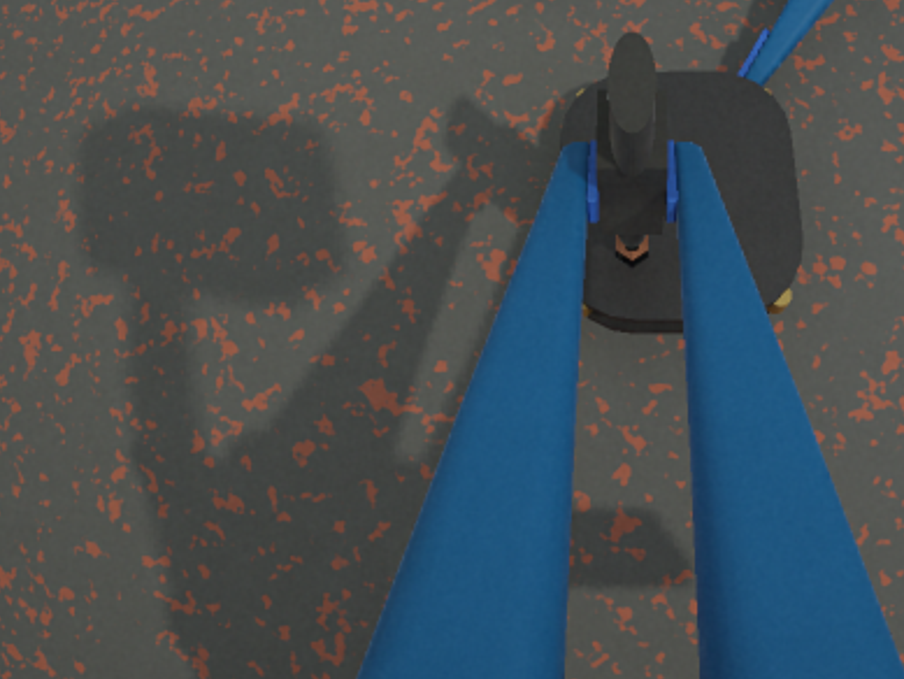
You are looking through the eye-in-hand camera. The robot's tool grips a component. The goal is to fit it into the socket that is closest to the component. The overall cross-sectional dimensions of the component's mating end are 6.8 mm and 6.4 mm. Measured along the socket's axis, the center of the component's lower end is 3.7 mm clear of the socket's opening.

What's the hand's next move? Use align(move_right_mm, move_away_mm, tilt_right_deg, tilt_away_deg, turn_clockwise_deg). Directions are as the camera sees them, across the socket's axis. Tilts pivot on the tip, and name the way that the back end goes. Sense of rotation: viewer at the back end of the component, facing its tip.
align(0.0, 0.0, 0, 0, 0)

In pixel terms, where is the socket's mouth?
(632, 250)

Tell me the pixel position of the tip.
(632, 245)

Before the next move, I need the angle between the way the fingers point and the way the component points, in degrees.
67°

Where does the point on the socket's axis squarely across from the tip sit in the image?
(632, 245)

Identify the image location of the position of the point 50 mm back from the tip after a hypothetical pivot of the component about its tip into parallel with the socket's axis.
(632, 141)

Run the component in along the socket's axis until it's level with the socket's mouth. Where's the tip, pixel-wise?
(632, 250)
